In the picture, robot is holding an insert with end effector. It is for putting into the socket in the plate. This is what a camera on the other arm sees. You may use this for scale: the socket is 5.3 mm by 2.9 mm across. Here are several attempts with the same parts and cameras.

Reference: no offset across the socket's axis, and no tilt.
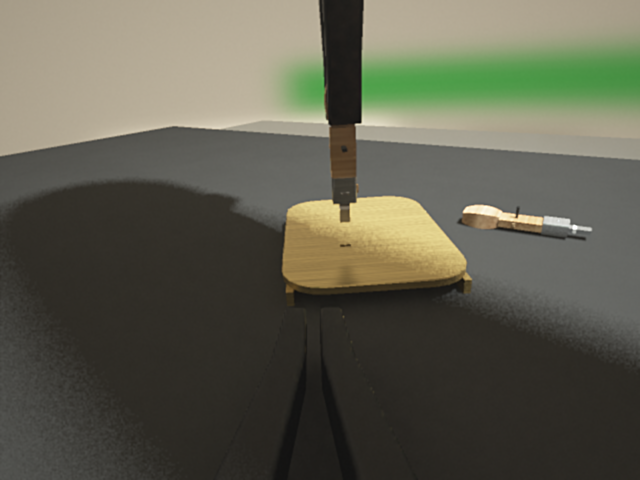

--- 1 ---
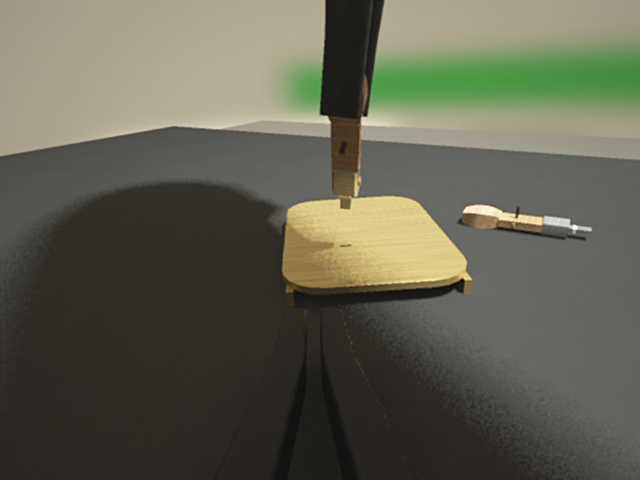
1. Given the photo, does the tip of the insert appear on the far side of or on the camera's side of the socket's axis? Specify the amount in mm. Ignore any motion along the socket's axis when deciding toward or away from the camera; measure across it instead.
camera's side, 2 mm
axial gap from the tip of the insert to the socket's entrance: 20 mm
